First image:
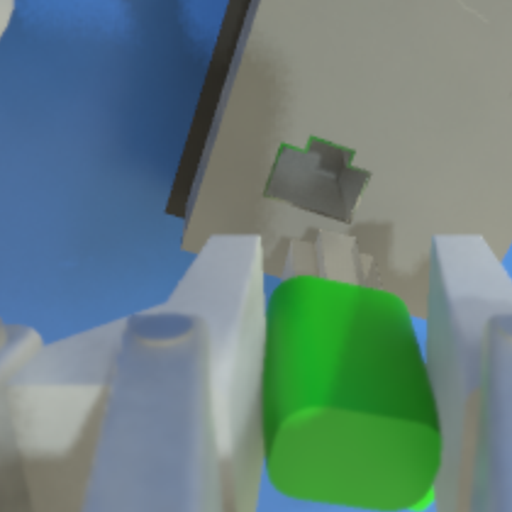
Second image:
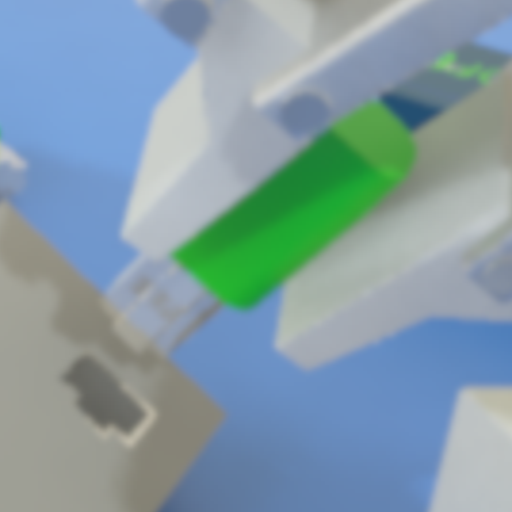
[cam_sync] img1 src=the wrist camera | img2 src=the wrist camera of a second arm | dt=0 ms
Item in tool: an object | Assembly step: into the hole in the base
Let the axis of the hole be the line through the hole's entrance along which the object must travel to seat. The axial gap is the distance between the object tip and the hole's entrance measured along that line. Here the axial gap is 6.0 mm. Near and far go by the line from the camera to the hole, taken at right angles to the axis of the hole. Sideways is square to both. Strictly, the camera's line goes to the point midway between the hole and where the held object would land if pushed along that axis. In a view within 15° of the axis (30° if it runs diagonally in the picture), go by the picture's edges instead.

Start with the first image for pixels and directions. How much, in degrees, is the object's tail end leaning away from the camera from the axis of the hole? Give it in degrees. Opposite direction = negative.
-1
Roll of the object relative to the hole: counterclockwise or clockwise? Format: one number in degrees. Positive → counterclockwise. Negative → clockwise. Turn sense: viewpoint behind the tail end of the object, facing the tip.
6
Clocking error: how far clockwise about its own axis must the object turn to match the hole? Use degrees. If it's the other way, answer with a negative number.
6
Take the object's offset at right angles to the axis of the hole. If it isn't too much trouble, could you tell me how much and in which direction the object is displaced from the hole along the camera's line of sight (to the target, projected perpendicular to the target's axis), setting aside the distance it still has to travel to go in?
9.8 mm away from the camera
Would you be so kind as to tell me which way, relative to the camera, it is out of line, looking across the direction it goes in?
Away from the camera
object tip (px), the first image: (326, 267)
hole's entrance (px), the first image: (316, 184)
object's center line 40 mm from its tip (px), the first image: (355, 456)
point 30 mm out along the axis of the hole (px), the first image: (337, 293)
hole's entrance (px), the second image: (107, 396)
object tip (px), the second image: (138, 320)
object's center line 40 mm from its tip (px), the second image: (352, 121)
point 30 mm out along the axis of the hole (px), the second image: (252, 264)
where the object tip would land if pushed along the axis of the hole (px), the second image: (113, 344)
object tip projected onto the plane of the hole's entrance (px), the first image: (323, 247)
